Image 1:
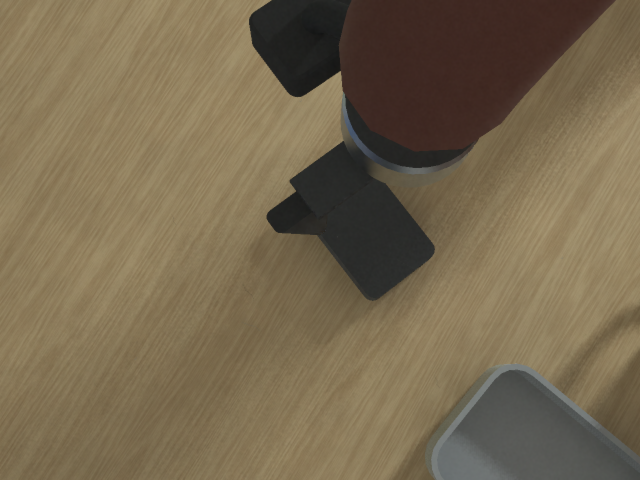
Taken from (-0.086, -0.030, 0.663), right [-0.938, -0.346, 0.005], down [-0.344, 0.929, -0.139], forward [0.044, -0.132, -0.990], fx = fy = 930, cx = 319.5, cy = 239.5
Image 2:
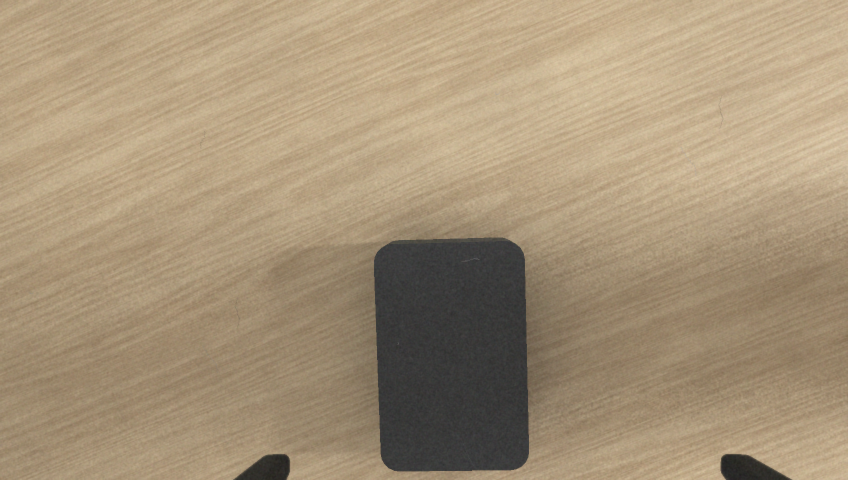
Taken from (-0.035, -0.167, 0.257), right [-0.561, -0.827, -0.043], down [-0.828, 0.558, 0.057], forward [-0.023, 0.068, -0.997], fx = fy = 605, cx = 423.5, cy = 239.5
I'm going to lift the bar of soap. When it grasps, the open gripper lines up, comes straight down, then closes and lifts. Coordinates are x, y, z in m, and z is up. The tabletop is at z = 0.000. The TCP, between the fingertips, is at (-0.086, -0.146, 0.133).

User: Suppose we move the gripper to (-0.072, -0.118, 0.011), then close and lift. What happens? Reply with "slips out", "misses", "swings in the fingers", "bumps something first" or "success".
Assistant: bumps something first
